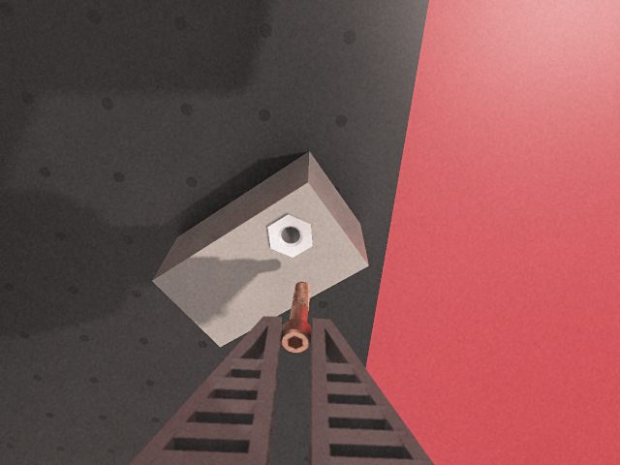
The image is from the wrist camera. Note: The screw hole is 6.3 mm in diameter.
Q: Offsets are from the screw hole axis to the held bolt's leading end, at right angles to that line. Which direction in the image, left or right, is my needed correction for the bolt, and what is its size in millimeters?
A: Left, 5 mm

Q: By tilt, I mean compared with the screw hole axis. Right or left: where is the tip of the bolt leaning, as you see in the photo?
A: right

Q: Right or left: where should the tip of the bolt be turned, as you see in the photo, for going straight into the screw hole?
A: left

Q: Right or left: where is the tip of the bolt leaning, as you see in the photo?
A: right

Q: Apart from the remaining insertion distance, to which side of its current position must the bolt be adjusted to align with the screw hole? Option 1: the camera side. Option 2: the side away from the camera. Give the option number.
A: 1

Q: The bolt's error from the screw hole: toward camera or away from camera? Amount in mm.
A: Away from camera, 9 mm.
